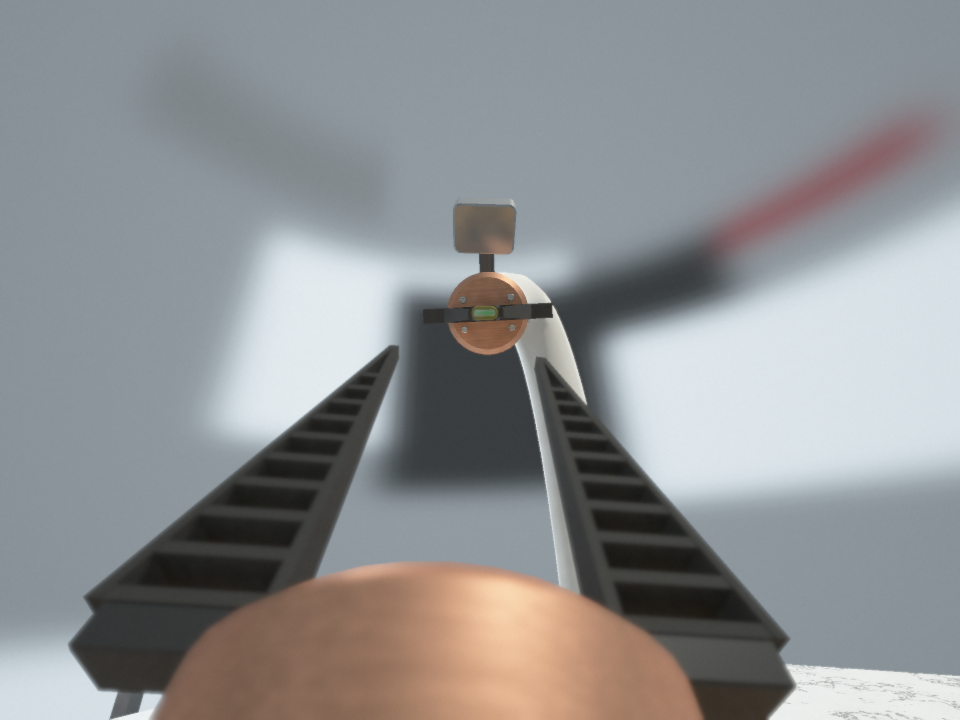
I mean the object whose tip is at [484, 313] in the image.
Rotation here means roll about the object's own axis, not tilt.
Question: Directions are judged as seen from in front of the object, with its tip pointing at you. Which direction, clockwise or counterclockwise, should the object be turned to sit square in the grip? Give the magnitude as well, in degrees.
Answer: 2.0 deg counterclockwise
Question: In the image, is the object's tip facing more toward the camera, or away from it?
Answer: Toward
